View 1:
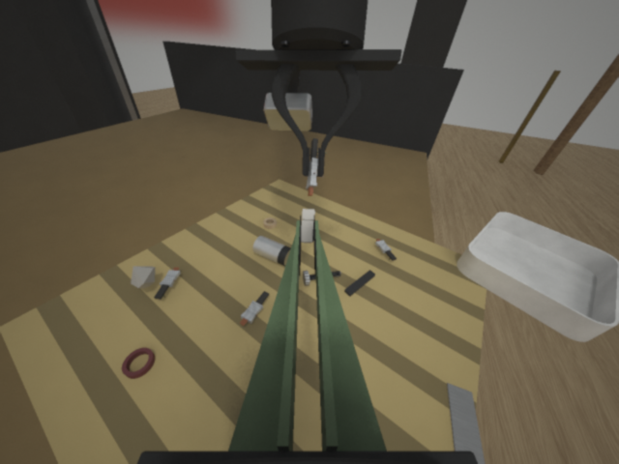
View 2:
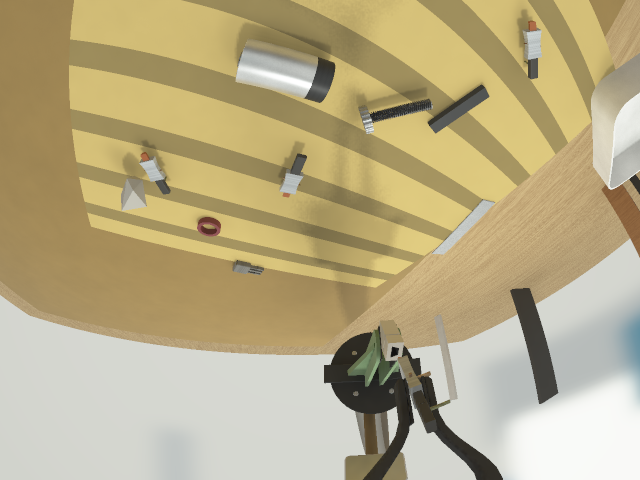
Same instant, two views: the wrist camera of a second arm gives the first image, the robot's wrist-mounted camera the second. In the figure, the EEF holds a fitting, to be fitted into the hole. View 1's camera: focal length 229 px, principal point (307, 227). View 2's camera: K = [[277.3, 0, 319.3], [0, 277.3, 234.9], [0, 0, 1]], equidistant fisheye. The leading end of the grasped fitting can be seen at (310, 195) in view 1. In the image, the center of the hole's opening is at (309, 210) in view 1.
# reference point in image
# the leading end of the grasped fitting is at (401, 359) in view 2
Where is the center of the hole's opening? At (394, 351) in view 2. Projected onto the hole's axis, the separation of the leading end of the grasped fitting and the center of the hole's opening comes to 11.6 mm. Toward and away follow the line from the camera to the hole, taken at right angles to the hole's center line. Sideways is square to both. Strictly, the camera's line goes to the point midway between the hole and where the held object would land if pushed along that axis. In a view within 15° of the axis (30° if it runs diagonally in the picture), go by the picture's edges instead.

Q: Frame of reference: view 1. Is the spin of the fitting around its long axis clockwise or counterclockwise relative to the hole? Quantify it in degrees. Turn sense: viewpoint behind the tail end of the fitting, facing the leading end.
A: Can't tell exactly from this view: probably between 7° counterclockwise and 35° counterclockwise. A closer look or another angle would help.
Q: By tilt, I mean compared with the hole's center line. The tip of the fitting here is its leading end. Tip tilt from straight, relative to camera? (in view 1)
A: 3° toward the camera.
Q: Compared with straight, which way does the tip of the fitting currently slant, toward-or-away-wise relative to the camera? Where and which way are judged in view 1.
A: Toward the camera
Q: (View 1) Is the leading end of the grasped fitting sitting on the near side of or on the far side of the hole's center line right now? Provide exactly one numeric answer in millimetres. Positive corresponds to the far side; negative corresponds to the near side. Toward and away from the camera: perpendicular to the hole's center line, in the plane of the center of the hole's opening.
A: 3.7
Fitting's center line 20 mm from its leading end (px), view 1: (312, 170)
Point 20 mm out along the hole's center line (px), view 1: (310, 183)
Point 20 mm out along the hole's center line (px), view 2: (404, 376)
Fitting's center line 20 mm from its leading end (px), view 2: (413, 386)
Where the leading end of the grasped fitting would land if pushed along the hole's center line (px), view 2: (395, 346)
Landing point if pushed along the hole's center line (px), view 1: (309, 211)
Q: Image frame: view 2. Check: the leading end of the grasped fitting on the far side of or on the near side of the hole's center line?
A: Near side
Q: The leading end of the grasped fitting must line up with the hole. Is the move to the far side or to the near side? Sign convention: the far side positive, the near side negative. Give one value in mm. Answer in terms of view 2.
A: 3.4
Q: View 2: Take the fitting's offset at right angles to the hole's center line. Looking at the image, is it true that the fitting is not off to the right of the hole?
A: No
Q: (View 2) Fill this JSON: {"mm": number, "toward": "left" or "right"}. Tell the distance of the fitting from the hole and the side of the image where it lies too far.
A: {"mm": 1.5, "toward": "right"}
